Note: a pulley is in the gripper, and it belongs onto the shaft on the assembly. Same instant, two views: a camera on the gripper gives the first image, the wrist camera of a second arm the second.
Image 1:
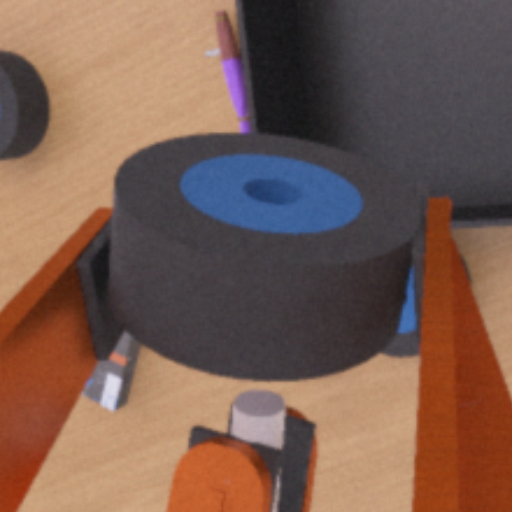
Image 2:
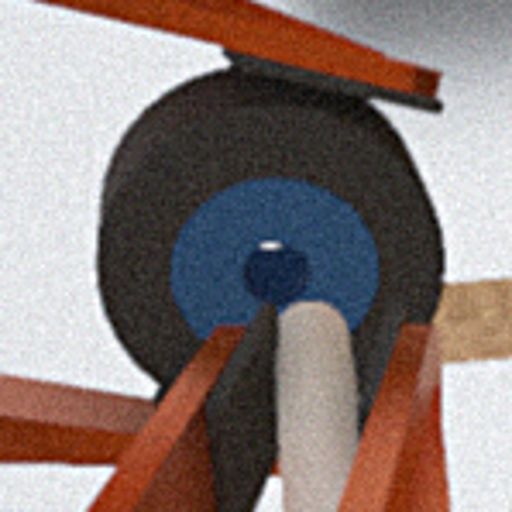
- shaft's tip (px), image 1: (259,403)
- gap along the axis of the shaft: 22.2 mm
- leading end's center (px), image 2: (276,274)
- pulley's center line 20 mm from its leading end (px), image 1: (273,192)
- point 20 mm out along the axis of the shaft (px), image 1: (266,303)
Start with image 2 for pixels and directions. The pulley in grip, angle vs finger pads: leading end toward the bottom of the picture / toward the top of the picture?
down
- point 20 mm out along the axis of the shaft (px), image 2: (304,280)
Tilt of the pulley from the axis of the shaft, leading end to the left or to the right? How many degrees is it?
right, 3 degrees
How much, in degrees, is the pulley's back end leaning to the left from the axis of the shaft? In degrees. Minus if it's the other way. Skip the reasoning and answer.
3
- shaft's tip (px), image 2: (310,335)
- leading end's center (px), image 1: (259,300)
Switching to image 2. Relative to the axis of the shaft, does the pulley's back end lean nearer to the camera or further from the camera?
nearer
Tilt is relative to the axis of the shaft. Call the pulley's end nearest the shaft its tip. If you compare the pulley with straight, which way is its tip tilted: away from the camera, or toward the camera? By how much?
Away from the camera, 4 degrees
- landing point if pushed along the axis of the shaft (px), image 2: (280,335)
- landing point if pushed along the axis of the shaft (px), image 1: (251,413)
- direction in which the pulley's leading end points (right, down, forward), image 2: [0.26, 0.47, -0.84]
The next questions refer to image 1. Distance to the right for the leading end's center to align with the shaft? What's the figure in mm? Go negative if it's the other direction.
1.3
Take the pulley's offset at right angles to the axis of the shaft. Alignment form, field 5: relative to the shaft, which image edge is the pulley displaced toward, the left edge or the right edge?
Left edge
